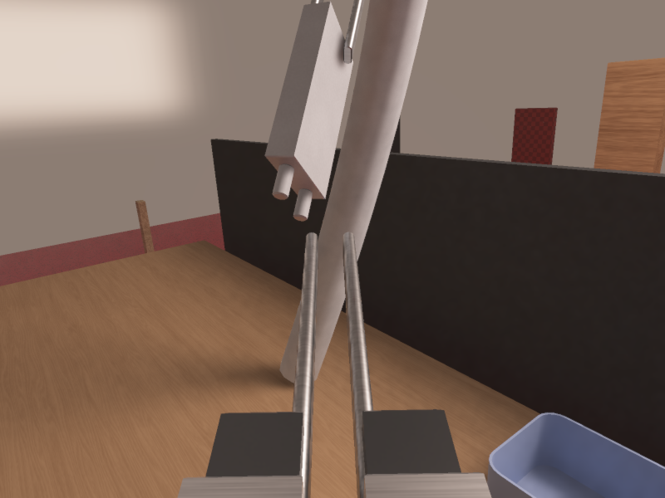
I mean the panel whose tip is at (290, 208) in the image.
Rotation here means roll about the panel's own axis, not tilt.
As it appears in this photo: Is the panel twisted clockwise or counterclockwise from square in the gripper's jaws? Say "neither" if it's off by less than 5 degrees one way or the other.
counterclockwise
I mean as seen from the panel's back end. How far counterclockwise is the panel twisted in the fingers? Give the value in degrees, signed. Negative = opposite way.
-17
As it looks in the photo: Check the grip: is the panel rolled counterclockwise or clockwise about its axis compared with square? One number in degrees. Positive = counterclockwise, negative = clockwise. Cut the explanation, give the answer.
+17
